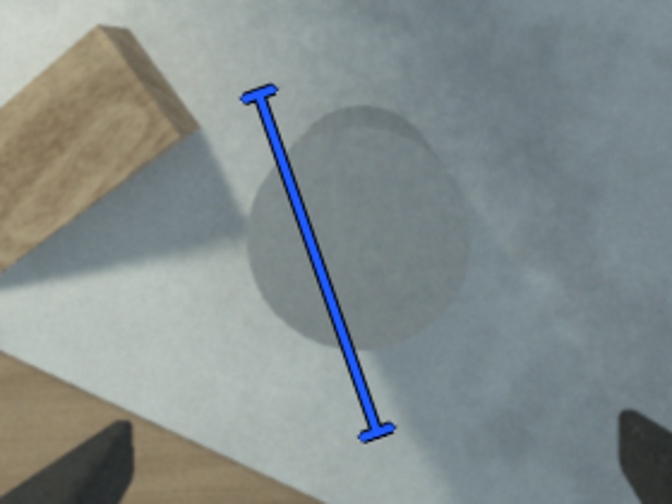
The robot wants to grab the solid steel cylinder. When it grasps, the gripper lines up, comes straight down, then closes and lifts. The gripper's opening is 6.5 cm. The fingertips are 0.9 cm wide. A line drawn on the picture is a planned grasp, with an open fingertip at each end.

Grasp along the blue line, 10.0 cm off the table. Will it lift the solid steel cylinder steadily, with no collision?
No.
